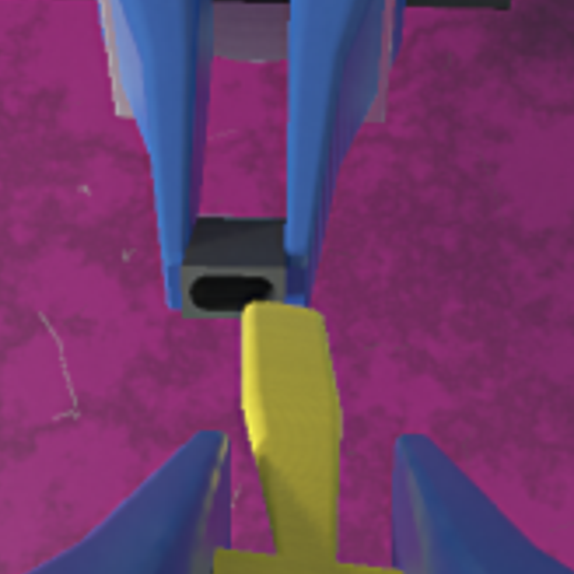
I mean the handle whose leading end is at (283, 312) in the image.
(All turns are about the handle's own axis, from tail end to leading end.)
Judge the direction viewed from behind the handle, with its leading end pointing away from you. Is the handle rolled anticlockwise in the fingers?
no
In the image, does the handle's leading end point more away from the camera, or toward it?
away
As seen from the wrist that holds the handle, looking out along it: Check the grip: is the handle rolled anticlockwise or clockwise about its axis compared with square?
clockwise
